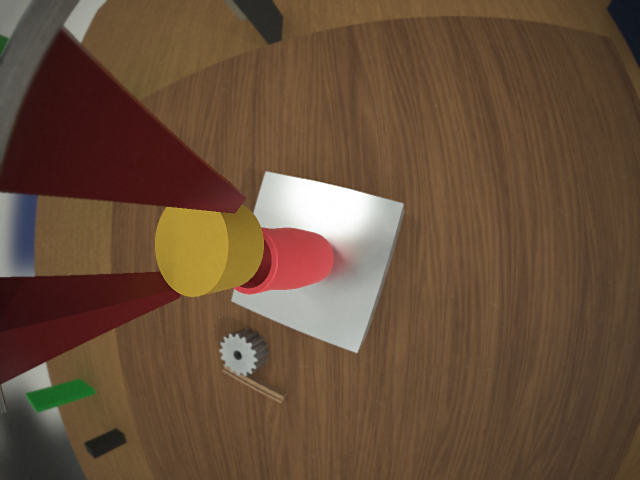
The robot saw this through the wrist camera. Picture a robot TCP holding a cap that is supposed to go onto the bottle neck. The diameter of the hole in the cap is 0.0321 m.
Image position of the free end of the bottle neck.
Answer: [246, 259]

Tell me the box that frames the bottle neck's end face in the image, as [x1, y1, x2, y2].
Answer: [220, 226, 276, 293]

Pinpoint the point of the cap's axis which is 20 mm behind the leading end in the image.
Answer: [194, 244]

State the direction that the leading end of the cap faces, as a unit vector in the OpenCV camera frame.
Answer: [0.28, 0.01, 0.96]

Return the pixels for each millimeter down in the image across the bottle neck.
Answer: 2.2

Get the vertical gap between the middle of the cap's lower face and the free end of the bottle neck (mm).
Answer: 13 mm

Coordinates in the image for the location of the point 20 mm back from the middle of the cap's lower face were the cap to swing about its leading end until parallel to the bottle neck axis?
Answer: [193, 242]

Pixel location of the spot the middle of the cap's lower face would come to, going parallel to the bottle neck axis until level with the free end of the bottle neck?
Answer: [243, 245]

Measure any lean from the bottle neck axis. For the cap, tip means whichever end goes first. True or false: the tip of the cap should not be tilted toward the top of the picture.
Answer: True

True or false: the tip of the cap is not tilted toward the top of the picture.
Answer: False

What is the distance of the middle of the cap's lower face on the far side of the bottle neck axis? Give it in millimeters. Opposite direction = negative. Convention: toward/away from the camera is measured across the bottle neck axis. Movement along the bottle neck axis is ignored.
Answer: 2

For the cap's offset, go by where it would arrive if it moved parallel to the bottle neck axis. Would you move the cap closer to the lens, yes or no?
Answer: Yes

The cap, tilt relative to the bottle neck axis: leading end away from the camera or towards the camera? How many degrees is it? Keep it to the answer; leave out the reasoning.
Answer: Away, 1 degree

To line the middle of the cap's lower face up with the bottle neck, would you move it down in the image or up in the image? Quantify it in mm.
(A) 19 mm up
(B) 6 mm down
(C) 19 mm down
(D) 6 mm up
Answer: B

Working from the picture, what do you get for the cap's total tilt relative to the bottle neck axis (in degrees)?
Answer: 2 degrees
